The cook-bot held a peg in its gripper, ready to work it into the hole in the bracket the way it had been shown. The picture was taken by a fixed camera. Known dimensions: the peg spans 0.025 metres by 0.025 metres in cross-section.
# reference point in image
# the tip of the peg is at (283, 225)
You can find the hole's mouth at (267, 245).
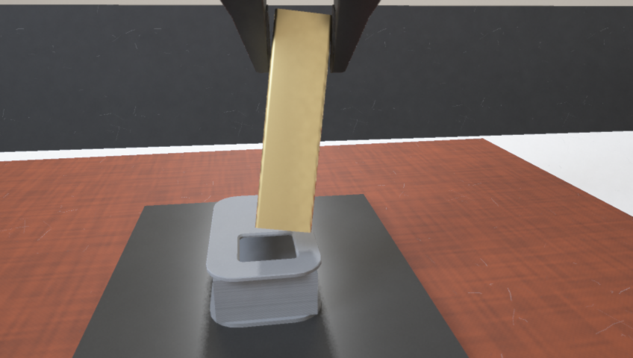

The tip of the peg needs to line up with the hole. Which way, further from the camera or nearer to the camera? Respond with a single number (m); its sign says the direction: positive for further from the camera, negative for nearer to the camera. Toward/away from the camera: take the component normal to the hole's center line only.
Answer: 0.0048

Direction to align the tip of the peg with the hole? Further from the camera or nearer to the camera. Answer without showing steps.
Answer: further

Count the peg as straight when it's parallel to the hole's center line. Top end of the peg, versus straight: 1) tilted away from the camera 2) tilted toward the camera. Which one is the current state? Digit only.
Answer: 1

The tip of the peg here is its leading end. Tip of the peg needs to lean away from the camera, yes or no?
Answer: Yes

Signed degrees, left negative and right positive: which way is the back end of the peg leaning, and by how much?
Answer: +7°

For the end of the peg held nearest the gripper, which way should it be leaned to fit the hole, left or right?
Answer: left

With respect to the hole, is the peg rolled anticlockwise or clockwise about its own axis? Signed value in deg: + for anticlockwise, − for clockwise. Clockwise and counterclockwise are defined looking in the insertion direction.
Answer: -6

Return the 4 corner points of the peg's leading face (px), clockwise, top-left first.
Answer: (258, 218), (308, 222), (311, 232), (254, 227)

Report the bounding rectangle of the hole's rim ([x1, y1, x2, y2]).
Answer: [239, 231, 297, 261]

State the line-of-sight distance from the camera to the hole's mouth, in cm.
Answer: 23.3 cm

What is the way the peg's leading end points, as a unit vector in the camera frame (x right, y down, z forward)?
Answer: [-0.10, 0.99, 0.08]

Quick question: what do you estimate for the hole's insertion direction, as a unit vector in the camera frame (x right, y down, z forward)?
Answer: [0.00, 0.94, 0.35]

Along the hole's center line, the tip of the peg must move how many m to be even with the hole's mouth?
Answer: 0.0128 m

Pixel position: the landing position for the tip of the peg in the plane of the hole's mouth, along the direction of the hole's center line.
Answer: (284, 249)

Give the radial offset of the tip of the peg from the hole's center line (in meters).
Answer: 0.0093
